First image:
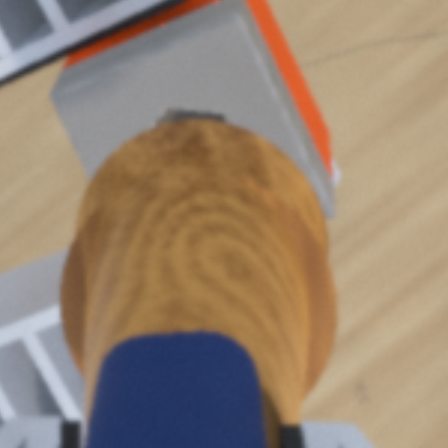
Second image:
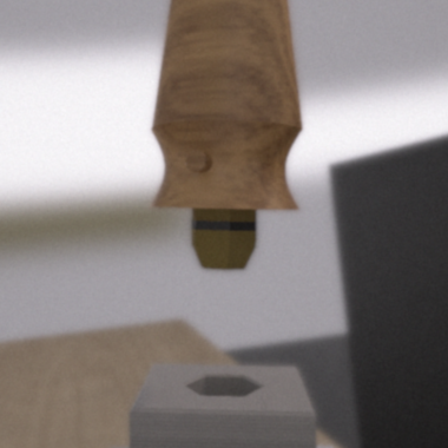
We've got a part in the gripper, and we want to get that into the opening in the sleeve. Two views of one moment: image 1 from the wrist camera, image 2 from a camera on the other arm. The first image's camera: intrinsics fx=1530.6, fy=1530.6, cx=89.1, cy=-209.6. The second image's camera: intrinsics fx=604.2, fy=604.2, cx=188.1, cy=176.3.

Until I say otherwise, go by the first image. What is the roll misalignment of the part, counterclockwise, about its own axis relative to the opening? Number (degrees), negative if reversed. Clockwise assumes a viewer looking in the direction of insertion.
-19.3
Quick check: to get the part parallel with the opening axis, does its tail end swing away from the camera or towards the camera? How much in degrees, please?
towards, 0.3°
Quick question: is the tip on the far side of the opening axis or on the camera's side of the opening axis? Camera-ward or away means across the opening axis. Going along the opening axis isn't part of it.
camera's side
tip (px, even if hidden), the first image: (203, 207)
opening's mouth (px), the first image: (191, 157)
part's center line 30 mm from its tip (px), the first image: (191, 397)
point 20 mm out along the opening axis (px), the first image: (175, 246)
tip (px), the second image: (222, 268)
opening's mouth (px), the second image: (223, 384)
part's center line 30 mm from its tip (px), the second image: (226, 40)
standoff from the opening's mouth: 14 mm
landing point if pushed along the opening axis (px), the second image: (222, 379)
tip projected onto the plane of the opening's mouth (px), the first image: (211, 147)
